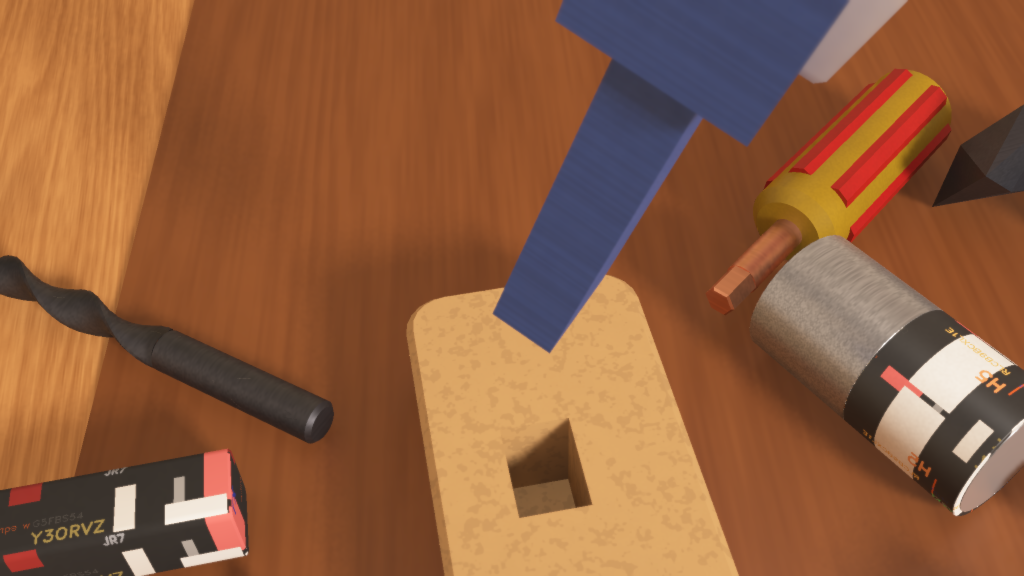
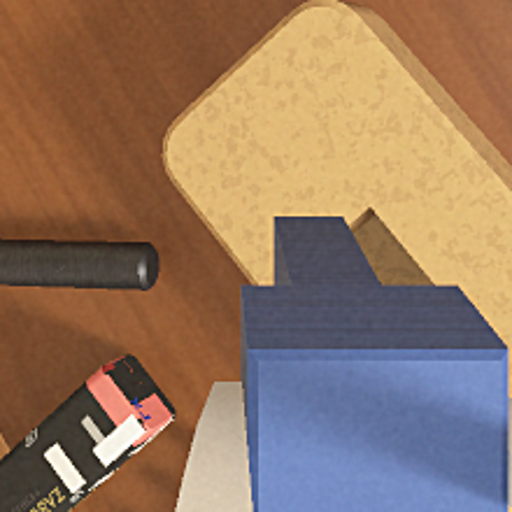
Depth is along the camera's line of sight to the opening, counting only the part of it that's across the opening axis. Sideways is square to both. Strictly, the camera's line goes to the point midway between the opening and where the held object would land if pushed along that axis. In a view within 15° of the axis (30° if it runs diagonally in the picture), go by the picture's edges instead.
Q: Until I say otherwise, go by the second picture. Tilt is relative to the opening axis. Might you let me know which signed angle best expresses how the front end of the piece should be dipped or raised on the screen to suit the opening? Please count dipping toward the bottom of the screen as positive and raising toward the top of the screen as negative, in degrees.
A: +13°
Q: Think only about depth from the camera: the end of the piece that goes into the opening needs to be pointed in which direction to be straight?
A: Toward the camera
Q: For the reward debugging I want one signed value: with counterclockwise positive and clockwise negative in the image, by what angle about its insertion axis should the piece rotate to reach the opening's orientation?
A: 42°
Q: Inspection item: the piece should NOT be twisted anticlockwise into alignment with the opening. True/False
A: False
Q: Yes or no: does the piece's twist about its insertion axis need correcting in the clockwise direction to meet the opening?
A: No
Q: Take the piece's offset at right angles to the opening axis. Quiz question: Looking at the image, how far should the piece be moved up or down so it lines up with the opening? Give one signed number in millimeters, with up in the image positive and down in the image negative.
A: -6.0 mm
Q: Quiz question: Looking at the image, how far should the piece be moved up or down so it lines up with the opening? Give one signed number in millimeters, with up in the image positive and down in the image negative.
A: -6.0 mm
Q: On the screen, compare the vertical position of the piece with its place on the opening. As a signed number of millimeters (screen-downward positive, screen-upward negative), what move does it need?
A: +6.0 mm
